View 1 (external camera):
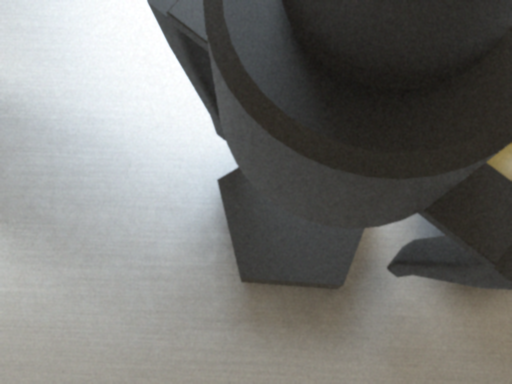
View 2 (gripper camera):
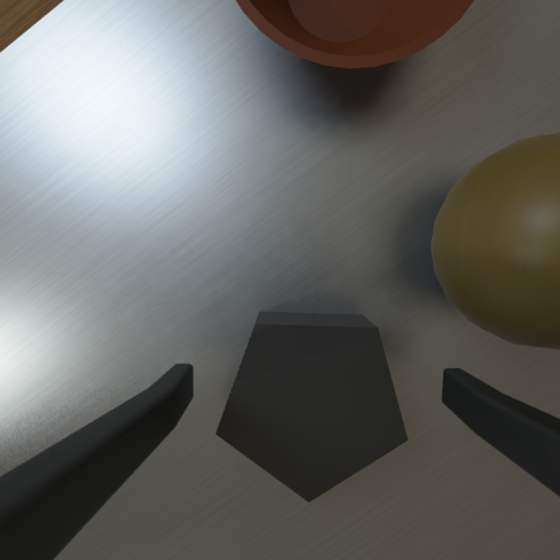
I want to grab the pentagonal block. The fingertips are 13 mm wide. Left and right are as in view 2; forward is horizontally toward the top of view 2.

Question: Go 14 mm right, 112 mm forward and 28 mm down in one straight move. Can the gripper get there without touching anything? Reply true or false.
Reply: false
